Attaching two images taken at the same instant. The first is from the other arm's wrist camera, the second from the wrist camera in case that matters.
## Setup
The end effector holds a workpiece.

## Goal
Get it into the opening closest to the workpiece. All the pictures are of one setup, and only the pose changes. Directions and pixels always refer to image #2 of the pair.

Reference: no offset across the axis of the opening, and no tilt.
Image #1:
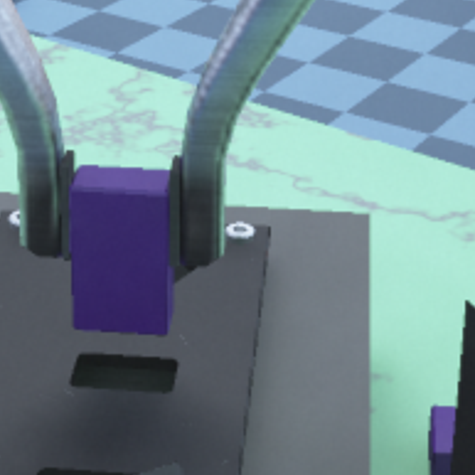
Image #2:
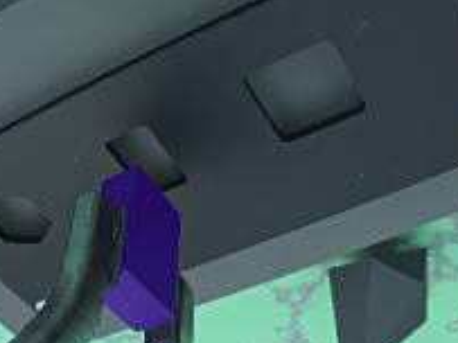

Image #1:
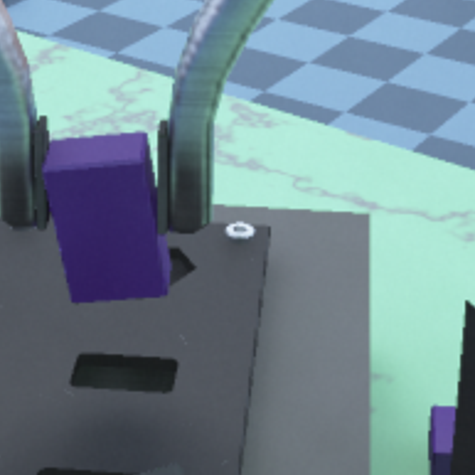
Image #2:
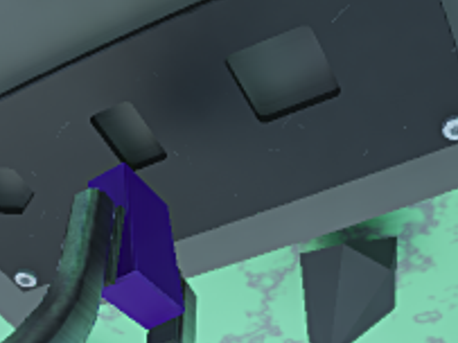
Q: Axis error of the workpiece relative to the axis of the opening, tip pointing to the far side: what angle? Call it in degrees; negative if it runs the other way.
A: -1
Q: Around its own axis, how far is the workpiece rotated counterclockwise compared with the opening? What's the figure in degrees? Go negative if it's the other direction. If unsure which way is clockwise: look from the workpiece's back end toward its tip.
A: 3
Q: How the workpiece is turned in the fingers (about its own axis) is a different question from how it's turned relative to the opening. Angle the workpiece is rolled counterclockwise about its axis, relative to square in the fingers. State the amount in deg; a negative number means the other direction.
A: 0
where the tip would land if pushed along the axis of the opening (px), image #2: (137, 134)
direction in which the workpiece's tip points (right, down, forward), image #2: [-0.18, -0.70, 0.69]
